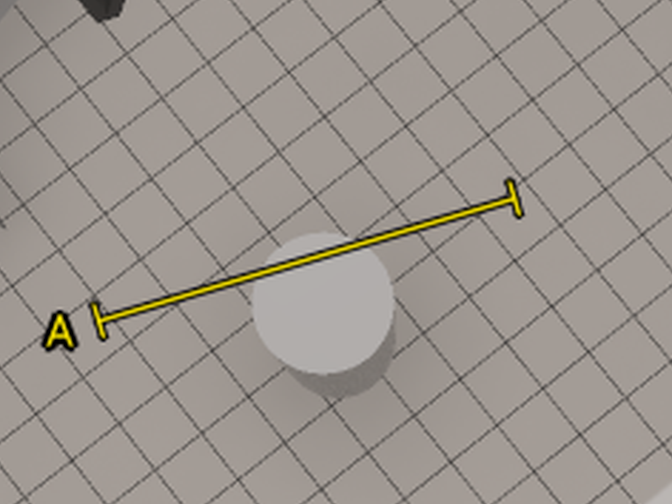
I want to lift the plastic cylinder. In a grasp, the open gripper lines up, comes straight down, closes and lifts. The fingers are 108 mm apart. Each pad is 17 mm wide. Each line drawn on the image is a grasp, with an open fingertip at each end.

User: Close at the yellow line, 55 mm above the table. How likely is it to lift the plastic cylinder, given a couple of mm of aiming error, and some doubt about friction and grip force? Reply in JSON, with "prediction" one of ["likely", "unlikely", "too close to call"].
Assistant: {"prediction": "likely"}
